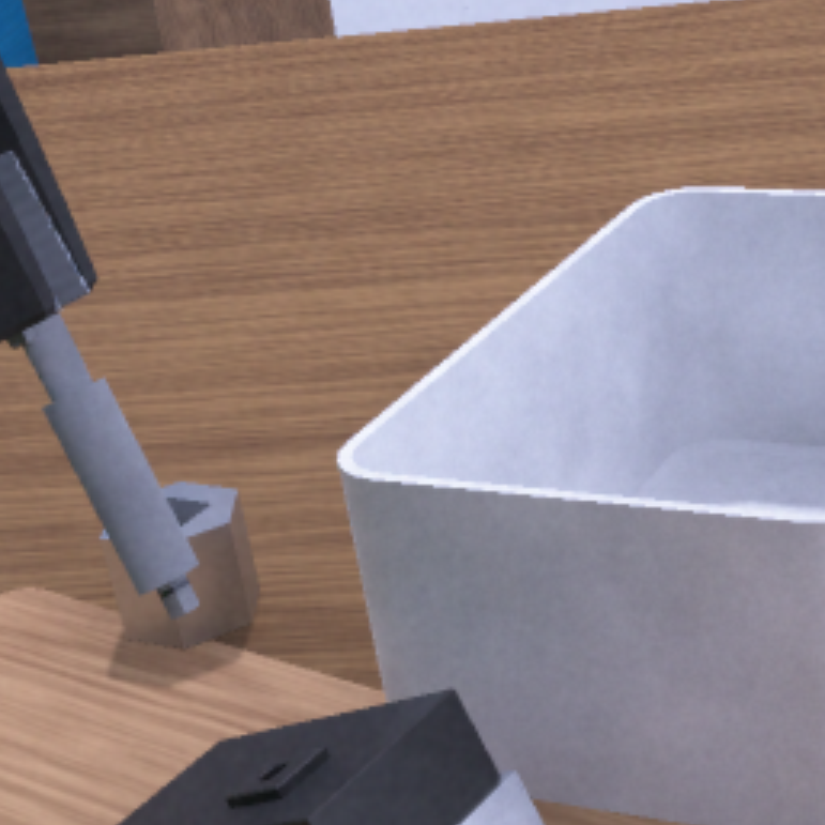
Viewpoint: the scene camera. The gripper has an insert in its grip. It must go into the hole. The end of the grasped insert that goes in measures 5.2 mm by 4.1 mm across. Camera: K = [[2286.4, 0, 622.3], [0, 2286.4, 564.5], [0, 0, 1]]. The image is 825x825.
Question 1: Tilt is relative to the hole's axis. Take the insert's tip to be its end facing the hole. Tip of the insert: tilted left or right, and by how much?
Left by 2°

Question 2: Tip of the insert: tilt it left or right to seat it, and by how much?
Right by 2°

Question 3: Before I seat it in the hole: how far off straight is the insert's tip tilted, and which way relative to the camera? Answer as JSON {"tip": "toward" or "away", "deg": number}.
{"tip": "toward", "deg": 5}
